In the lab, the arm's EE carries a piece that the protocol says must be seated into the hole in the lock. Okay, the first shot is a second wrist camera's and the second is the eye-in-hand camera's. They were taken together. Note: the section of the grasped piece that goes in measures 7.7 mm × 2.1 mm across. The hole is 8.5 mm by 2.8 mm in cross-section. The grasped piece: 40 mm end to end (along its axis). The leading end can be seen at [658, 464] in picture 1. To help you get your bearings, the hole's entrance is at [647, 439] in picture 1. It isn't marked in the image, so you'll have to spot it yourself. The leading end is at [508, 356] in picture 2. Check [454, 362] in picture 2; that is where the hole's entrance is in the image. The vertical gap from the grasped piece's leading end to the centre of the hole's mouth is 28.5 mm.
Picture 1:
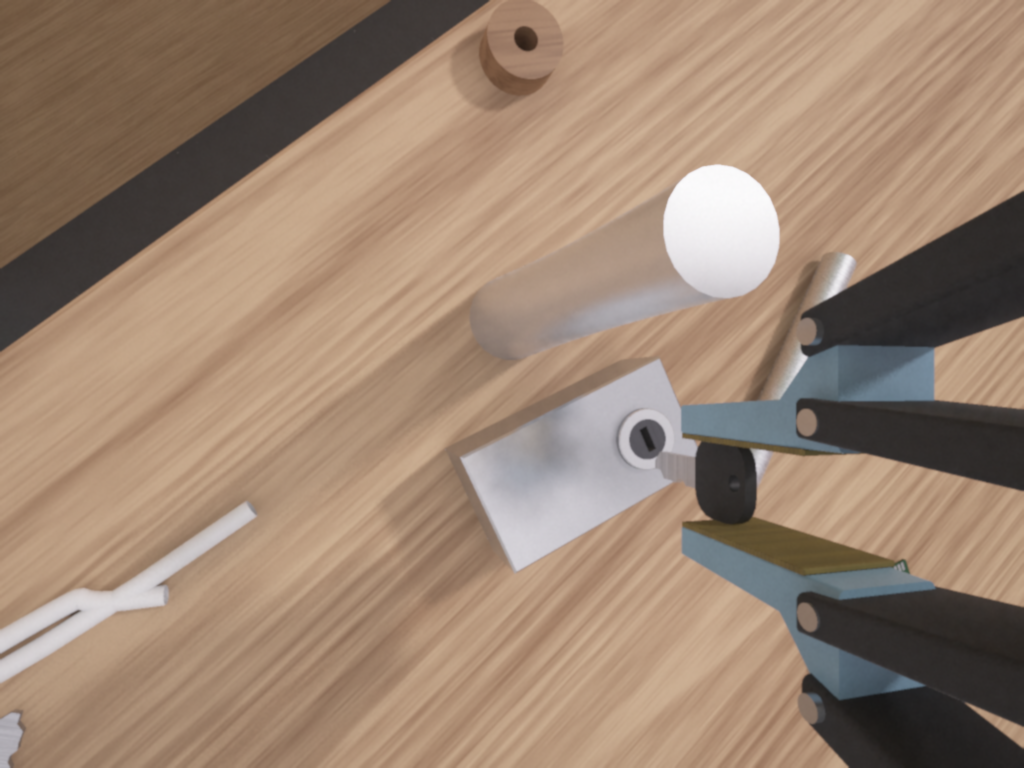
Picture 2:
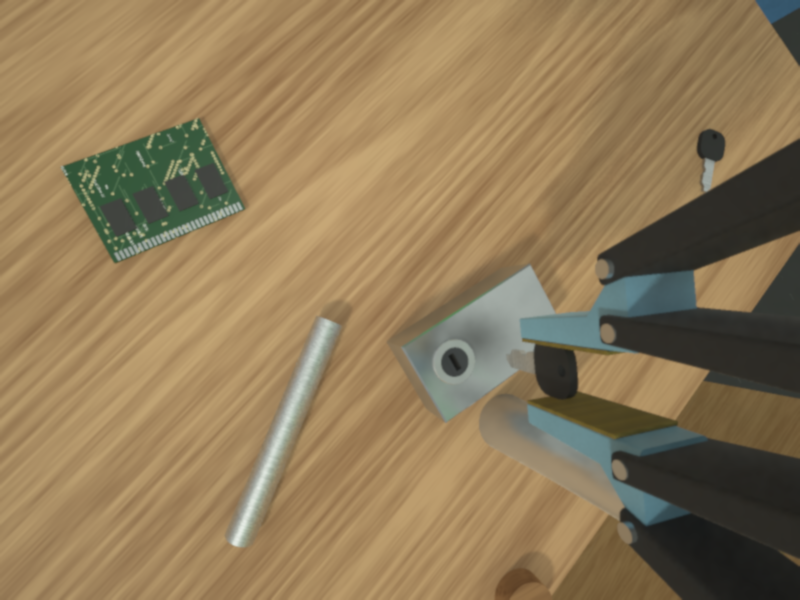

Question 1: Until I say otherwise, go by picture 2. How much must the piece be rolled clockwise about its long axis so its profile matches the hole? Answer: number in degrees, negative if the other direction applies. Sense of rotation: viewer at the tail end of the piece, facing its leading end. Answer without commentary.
-25

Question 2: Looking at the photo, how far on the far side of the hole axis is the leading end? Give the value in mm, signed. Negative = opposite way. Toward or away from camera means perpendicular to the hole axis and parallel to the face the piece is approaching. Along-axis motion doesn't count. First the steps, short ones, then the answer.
Picture 2: leading end at [508, 356], hole at [454, 362]
Picture 1: leading end at [658, 464], hole at [647, 439]
Let g be the gap along the axis, d the offset away from picture 2's camera, and s the offset downward in picture 2
s ≈ -8.7 mm
In picture 2 it looks 19.7 mm out along the axis: 0.4 g + 0.91 d + 0.05 s = 19.7
In picture 1 it looks 4.0 mm out along the axis: 0.48 g - 0.86 d + 0.19 s = 4.0
Solving: g = 28.8 mm, d = 9.5 mm
Answer: +9.5
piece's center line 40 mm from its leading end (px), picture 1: [749, 485]
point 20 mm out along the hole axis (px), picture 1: [679, 444]
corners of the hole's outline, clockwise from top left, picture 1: [639, 429], [646, 426], [655, 448], [649, 452]
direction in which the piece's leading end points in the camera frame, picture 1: [-0.27, 0.01, 0.96]
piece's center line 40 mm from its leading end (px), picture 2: [572, 372]
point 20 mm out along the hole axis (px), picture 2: [473, 368]
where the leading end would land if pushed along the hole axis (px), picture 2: [477, 349]
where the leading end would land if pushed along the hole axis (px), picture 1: [614, 453]

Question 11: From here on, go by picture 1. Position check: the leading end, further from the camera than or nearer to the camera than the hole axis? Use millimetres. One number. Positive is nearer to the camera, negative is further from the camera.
+10.8

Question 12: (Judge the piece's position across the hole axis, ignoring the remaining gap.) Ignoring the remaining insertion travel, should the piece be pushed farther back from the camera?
Yes.
